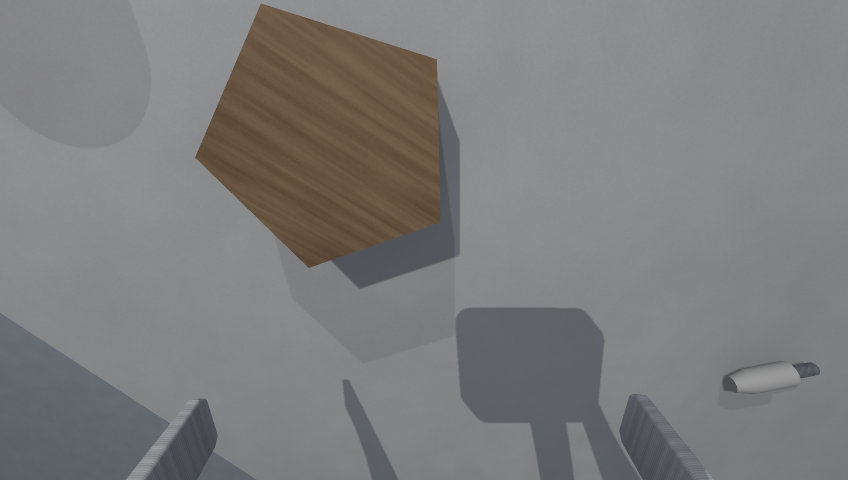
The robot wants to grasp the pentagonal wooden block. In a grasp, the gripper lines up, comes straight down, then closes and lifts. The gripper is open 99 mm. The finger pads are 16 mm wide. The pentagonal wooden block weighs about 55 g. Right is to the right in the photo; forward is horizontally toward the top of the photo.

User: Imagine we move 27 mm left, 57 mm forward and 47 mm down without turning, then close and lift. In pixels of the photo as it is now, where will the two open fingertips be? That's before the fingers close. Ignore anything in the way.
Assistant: (158, 144) and (493, 144)

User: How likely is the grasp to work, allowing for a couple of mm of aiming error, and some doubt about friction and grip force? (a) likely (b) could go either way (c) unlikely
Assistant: a

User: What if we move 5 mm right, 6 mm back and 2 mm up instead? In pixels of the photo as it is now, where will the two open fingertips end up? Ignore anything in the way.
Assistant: (233, 444) and (643, 439)

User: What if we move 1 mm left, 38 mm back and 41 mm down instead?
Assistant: (286, 400) and (544, 398)
